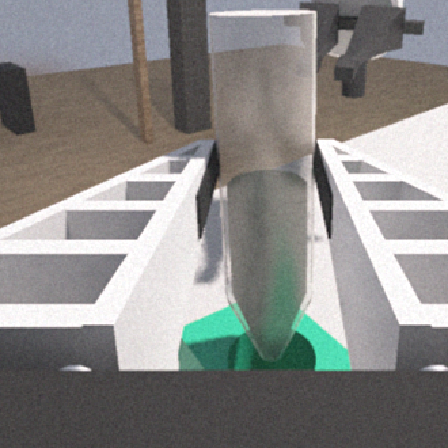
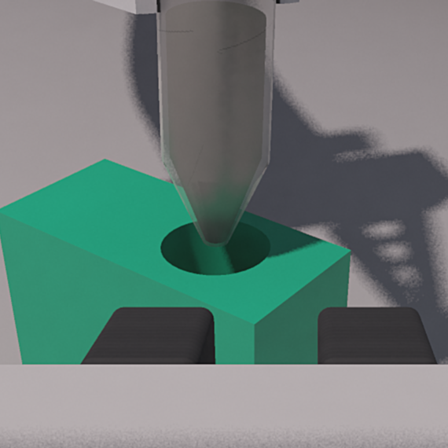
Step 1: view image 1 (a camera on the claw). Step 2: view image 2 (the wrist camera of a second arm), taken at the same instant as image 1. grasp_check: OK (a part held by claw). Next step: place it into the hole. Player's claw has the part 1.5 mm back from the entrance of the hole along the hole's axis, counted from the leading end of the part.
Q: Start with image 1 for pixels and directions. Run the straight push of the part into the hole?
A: Yes. It's lined up and straight, so guide it straight in.
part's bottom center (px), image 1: [271, 354]
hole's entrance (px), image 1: [271, 356]
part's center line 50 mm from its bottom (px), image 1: [267, 220]
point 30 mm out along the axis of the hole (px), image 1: [271, 281]
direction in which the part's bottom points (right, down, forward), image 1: [0.02, 0.95, 0.30]
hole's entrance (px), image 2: [215, 246]
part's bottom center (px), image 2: [215, 240]
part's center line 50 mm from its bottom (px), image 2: [216, 64]
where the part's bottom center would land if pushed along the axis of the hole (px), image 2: [215, 245]
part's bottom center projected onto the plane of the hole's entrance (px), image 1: [271, 357]
